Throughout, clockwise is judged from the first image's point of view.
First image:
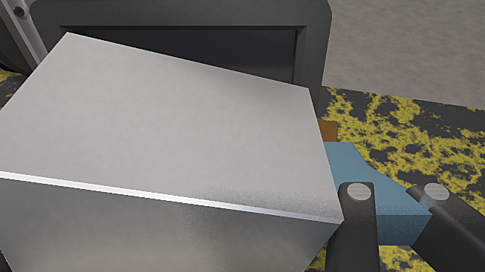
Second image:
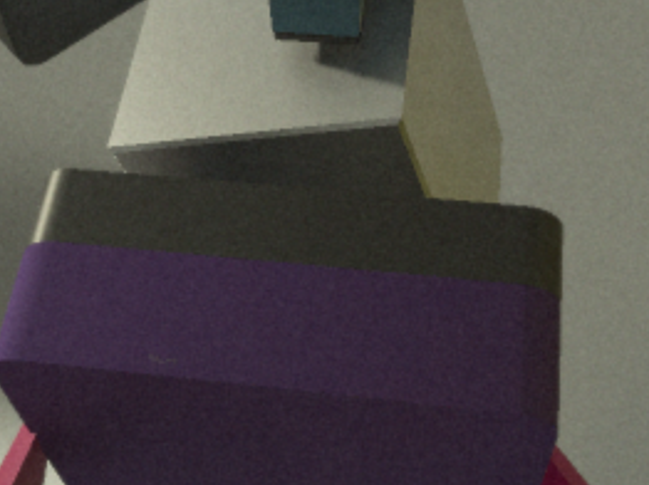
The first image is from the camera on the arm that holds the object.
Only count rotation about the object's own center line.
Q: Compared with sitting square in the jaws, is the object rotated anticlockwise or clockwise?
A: Clockwise
